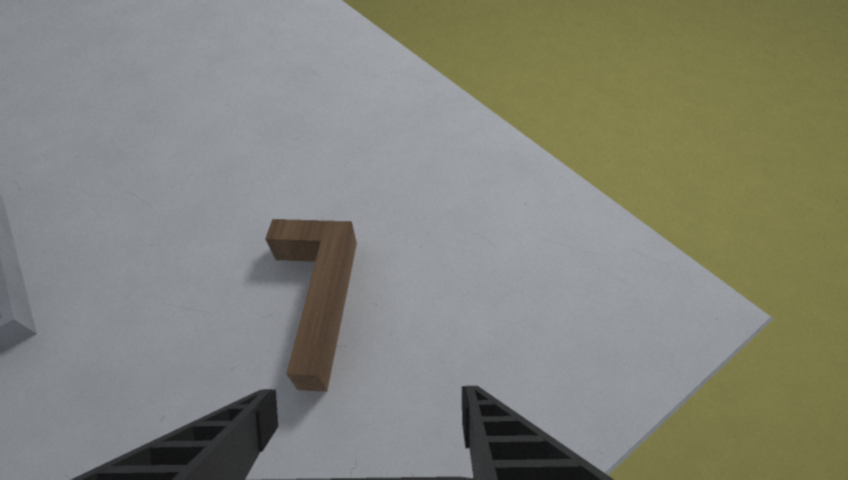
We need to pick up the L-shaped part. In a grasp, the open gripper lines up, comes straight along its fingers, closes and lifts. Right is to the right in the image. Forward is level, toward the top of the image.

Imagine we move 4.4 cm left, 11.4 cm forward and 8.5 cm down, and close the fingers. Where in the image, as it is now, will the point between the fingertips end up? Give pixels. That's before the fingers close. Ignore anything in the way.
(331, 276)

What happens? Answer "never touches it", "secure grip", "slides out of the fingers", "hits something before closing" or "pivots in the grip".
secure grip
